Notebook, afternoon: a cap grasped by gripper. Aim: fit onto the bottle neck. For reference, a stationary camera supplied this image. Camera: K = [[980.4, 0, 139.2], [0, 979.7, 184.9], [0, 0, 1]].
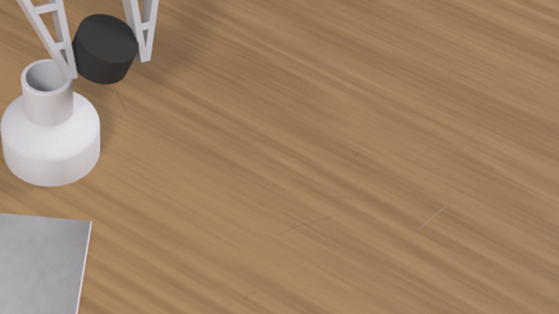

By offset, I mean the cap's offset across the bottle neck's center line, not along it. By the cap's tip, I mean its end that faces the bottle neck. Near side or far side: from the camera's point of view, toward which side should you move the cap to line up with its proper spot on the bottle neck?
Near side

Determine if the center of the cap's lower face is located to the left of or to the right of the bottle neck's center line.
right

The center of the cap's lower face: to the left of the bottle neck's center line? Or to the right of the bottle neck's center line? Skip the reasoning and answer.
right

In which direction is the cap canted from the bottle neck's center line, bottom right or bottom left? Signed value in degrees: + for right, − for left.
-18

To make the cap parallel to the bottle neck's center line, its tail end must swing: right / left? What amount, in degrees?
left, 18°

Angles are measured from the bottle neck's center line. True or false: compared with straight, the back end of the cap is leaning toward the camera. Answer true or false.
true

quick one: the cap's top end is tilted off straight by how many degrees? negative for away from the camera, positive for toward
+5°
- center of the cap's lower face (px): (98, 60)
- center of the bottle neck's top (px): (46, 76)
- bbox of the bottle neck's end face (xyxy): [22, 59, 71, 94]
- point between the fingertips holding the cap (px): (107, 69)
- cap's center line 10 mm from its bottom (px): (105, 44)
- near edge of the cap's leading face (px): (98, 84)
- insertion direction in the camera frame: [-0.02, 0.63, 0.78]
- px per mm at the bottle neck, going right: 2.5
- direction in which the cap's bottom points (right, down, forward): [-0.34, 0.55, 0.77]
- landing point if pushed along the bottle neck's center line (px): (98, 72)
